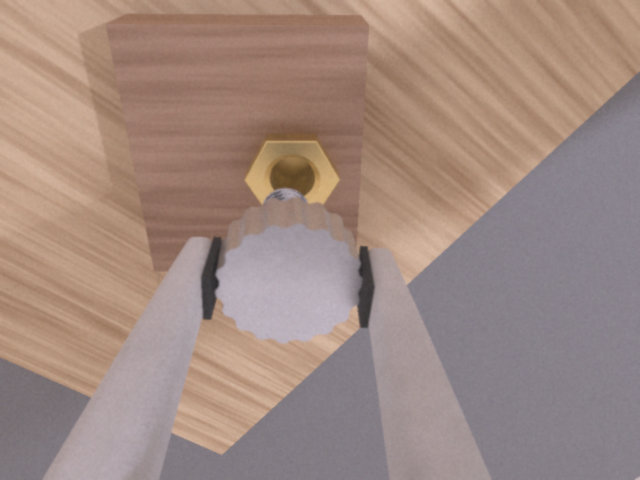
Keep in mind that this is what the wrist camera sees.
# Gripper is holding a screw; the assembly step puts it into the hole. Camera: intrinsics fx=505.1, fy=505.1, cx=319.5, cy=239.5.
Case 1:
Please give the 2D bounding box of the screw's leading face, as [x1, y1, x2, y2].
[263, 188, 306, 227]
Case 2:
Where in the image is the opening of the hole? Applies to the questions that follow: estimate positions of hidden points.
(292,180)
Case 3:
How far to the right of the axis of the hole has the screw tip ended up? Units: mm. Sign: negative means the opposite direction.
-2
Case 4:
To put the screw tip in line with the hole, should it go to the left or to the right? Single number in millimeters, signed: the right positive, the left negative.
2
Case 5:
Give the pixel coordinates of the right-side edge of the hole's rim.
(315,181)
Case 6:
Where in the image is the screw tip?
(285,208)
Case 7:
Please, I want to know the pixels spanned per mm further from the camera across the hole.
2.5
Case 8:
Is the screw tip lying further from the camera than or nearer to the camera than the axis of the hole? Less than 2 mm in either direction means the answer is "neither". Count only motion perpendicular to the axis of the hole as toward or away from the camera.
neither
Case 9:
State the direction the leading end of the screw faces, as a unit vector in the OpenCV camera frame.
[-0.09, -0.52, 0.85]
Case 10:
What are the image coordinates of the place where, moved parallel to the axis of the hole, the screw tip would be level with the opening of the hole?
(286,181)
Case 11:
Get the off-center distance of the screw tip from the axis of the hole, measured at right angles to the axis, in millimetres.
2
